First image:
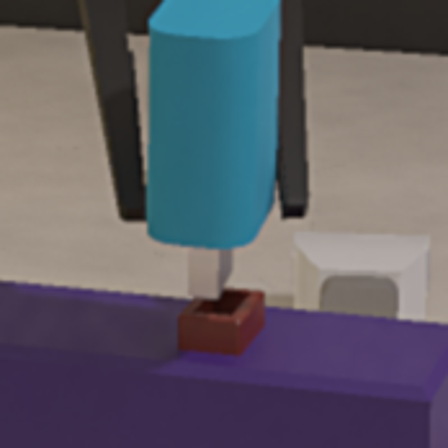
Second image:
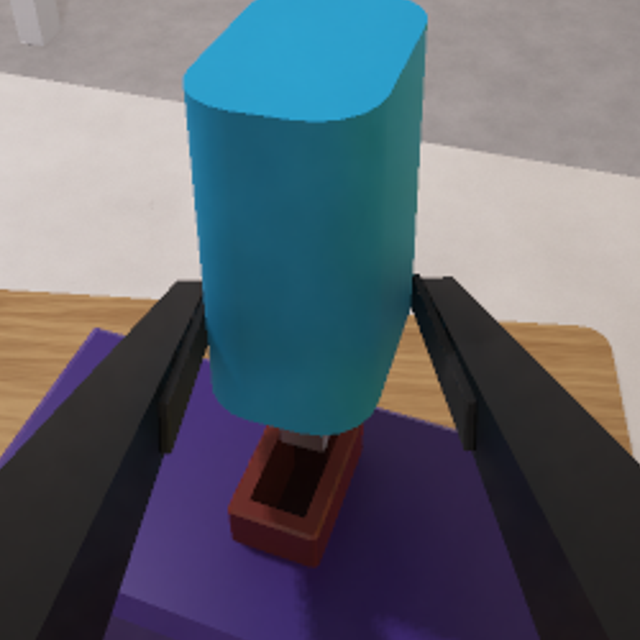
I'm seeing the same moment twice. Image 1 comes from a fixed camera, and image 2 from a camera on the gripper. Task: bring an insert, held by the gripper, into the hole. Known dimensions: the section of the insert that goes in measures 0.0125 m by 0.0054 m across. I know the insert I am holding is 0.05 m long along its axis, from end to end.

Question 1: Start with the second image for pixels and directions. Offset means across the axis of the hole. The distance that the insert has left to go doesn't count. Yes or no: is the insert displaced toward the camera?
No
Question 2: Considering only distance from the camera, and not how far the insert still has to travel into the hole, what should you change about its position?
Move it closer to the camera
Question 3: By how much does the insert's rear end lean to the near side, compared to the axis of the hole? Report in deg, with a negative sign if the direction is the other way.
-5.6
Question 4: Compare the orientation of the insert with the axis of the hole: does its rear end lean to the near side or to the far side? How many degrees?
5.6° to the far side
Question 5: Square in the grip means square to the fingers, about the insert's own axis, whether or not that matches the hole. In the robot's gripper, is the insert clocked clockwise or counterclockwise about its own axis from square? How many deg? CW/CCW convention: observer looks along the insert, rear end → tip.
18.0° clockwise
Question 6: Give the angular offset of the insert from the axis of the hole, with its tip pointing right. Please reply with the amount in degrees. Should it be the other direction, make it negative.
-0.8
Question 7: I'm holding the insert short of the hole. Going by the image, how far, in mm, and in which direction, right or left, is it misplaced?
3 mm, right
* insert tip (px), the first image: (210, 284)
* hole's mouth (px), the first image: (222, 302)
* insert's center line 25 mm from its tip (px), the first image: (212, 149)
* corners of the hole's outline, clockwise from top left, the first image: (213, 288), (251, 292), (231, 316), (192, 312)
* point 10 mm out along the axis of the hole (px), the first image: (223, 247)
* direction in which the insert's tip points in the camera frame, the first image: [-0.02, 0.97, 0.23]
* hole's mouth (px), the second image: (298, 459)
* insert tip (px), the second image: (317, 411)
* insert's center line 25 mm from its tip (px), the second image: (315, 251)
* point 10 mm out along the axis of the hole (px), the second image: (295, 409)
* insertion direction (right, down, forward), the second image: [0.03, 0.80, 0.60]
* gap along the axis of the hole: 4 mm
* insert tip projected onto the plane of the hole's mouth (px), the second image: (318, 433)
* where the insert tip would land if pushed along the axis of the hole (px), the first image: (209, 309)
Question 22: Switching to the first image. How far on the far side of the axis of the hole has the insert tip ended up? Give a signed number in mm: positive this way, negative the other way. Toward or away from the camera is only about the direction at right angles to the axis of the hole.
-4
